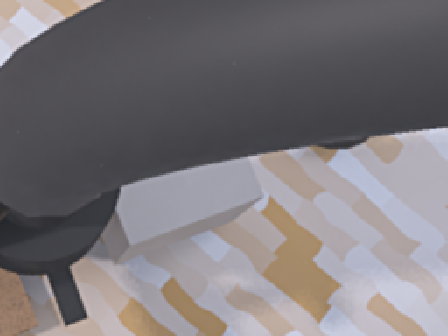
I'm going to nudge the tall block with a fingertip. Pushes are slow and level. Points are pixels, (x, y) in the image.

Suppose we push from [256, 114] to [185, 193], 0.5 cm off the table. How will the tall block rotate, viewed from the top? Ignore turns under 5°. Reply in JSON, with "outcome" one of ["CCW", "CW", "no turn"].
{"outcome": "no turn"}
